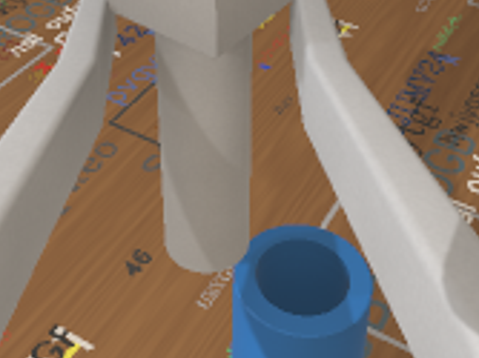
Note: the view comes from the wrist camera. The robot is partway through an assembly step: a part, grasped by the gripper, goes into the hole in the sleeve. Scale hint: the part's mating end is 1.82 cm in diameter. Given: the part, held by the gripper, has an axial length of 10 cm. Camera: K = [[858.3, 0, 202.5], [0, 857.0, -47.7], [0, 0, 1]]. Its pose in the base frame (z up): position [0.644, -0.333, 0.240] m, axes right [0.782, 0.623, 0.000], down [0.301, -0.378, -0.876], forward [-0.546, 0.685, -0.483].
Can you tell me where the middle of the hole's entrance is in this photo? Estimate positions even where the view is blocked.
(302, 275)
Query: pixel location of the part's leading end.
(207, 245)
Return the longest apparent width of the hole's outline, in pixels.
96 px
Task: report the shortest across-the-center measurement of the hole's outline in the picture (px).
75 px
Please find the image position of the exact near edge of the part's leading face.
(204, 272)
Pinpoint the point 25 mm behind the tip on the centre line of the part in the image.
(205, 157)
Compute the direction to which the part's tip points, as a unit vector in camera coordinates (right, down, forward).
[0.02, 0.88, 0.48]
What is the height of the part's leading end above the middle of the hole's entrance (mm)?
8.9 mm
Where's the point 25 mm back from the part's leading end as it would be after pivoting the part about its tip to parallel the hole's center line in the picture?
(207, 157)
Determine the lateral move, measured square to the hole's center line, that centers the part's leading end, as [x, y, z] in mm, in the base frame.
[16.8, 12.6, 0.0]
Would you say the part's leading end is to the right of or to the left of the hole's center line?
Left
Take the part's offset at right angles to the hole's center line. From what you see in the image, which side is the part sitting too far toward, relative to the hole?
The left
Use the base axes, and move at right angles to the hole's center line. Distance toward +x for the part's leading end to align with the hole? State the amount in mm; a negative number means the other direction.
+16.8
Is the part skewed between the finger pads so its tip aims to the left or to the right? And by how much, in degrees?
Right, 1 degree
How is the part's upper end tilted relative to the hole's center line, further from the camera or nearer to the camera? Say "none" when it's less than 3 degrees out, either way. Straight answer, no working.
none
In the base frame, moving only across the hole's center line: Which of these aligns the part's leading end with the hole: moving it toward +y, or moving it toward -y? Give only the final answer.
+y
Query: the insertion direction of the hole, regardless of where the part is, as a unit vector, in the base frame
[0.00, 0.00, -1.00]
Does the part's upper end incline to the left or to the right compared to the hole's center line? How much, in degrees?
Left, 1 degree
